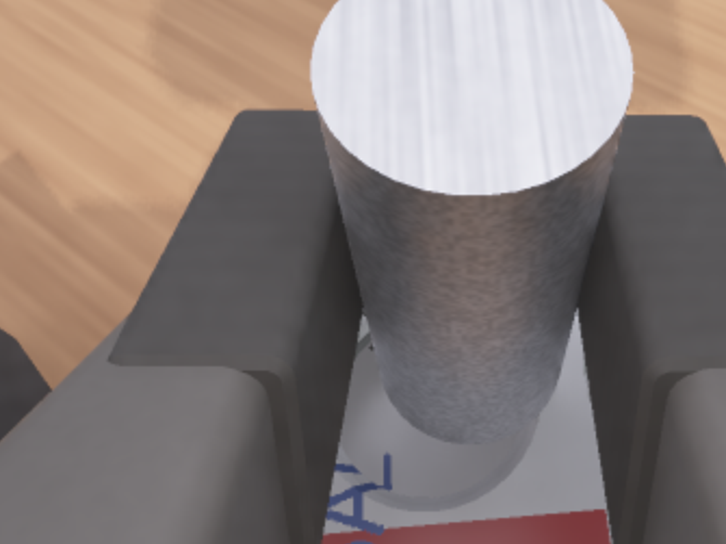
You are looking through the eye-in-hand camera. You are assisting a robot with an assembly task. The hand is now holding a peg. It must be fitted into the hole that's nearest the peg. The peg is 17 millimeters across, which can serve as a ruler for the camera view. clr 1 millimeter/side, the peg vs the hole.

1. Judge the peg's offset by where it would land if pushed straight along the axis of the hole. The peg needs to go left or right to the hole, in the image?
Left
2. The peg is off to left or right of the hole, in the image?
Right
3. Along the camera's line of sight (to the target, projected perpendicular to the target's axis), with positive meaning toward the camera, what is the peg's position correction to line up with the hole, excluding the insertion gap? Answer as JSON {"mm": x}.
{"mm": 1.3}
